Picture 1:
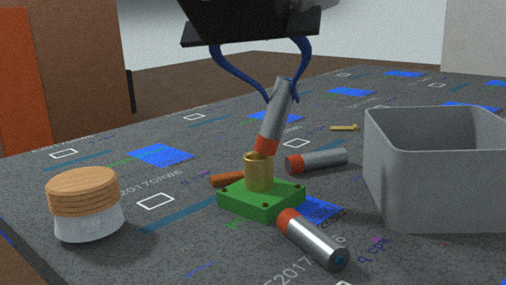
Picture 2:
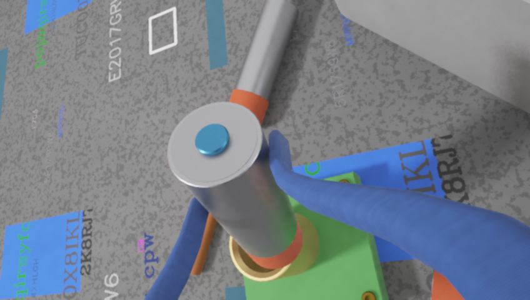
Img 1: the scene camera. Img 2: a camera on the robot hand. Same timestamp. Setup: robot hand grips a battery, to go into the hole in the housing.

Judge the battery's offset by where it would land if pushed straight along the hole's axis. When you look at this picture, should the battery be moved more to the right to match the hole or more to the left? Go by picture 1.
left
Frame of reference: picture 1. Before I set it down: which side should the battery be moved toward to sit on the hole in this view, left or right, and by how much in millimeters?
Left, 6.0 millimeters
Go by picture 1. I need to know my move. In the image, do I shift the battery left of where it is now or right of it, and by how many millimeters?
Left of it, 6.0 mm
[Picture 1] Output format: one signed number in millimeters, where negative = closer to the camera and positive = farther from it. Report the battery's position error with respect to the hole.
-5.7
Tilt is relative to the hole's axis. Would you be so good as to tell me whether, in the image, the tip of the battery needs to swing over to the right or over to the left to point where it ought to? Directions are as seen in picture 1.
It needs to swing 20° over to the right.
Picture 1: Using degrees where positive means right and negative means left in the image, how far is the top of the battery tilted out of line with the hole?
20°
